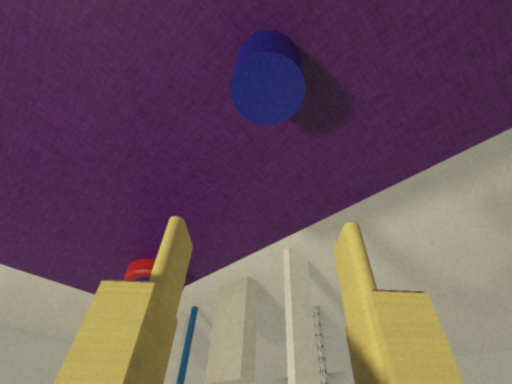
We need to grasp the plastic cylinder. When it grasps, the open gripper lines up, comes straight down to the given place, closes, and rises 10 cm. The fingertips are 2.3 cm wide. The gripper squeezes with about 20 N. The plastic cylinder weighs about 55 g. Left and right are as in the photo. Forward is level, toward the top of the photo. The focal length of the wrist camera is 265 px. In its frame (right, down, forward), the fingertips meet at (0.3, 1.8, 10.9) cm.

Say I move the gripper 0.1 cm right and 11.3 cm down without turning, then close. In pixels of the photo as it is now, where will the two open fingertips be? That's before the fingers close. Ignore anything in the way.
(224, 101) and (311, 102)

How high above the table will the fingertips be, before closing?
1.6 cm

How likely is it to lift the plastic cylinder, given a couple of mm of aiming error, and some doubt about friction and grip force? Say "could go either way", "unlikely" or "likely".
likely

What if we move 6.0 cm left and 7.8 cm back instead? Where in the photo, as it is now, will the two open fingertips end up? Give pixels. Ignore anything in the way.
(116, 301) and (212, 305)

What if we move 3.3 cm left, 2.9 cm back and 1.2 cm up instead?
(123, 288) and (254, 293)
